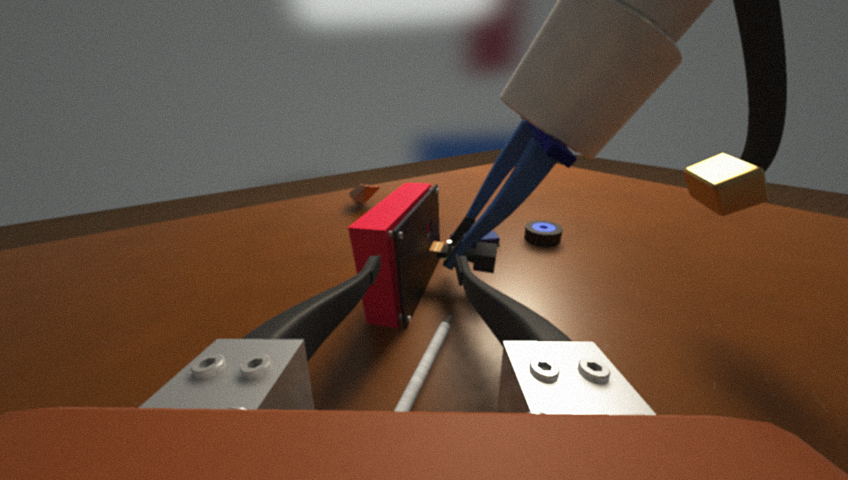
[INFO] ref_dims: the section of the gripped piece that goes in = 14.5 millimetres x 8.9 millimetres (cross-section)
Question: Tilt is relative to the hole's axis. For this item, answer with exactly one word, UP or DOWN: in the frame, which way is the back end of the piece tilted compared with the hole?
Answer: DOWN
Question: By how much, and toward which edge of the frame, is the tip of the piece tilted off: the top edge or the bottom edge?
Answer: 3° toward the top edge
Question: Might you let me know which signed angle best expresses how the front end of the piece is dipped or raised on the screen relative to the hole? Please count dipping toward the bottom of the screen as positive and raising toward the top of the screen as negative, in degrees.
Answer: -3°
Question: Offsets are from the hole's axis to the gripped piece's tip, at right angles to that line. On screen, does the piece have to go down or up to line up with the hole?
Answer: Up
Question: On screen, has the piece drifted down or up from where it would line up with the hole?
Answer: Down
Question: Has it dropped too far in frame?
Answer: Yes
